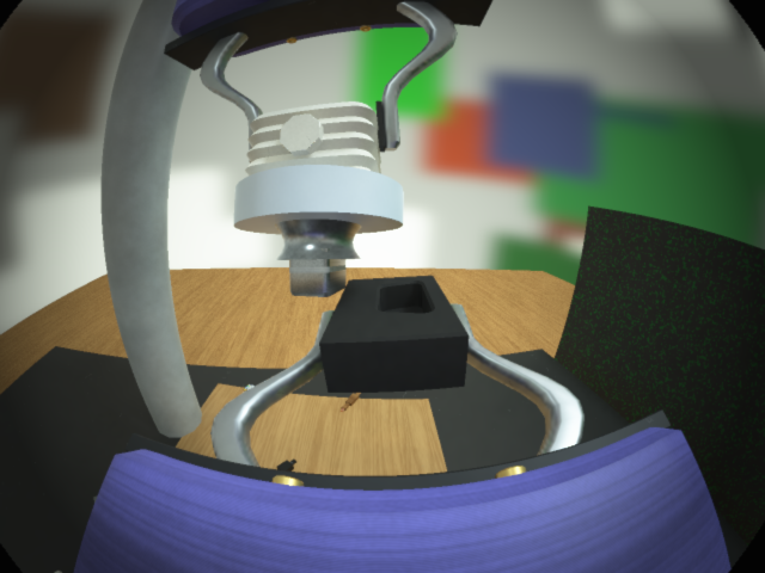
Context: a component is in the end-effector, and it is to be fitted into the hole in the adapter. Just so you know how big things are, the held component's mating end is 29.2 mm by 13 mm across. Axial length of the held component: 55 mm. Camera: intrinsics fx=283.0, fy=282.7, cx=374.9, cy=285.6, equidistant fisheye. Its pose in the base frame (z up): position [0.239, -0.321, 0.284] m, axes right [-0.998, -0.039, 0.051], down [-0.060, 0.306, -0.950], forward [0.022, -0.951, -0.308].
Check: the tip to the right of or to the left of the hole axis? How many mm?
Left, 27.1 mm
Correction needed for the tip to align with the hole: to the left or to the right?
Right
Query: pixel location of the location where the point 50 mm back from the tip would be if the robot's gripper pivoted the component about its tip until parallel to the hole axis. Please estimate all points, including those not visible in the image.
[305, 136]
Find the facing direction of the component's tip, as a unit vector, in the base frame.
[-0.06, 0.22, -0.97]
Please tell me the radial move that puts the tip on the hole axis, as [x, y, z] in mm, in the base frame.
[-26.7, -3.7, 3.1]
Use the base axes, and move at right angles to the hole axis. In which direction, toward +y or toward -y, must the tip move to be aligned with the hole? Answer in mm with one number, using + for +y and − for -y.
-3.7
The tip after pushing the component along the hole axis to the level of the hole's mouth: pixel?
[321, 302]
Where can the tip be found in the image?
[320, 291]
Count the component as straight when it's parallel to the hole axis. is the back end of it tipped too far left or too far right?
right
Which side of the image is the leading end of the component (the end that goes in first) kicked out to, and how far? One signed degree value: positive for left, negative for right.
4°
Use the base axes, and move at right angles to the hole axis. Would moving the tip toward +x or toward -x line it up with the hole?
-x
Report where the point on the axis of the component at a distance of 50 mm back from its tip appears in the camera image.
[321, 144]
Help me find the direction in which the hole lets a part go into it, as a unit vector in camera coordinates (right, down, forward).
[0.07, 0.96, 0.28]
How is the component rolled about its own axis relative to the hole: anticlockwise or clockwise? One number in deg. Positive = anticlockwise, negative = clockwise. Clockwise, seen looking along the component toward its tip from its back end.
-1
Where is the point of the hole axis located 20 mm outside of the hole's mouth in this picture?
[399, 235]
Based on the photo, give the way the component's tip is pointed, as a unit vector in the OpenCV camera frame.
[0.01, 1.00, 0.09]
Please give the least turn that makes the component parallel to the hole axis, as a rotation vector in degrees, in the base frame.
[-11, 3, 1]
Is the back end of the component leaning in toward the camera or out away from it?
away
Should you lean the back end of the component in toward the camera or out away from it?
toward
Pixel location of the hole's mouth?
[402, 294]
